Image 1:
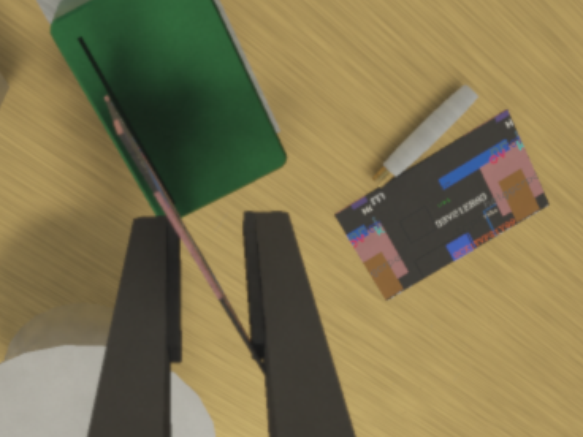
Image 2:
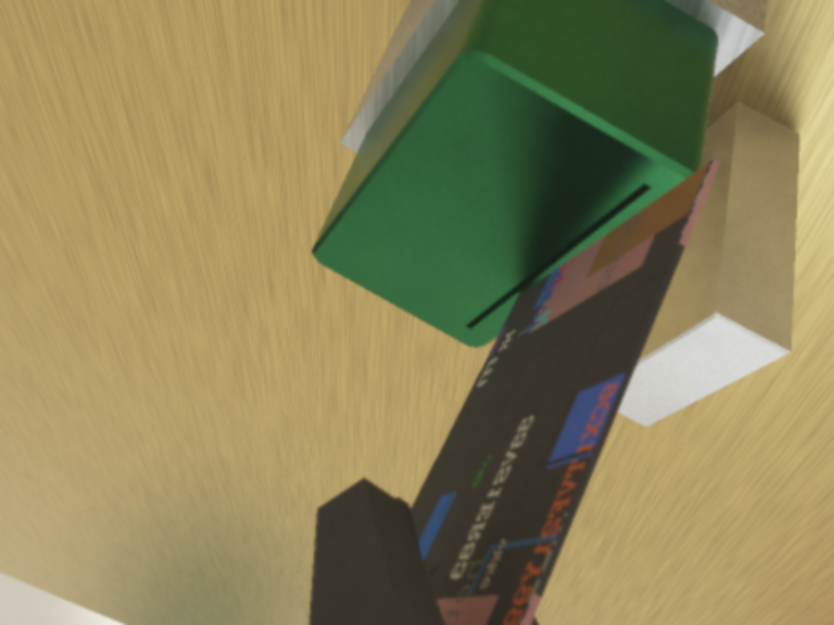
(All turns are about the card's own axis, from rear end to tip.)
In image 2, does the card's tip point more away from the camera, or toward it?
away
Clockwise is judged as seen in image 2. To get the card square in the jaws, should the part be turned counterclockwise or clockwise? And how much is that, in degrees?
27.2 degrees clockwise
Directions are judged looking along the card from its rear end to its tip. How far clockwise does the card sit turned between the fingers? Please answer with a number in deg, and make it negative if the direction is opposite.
-27.2
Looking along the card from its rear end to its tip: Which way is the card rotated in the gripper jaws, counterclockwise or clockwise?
counterclockwise
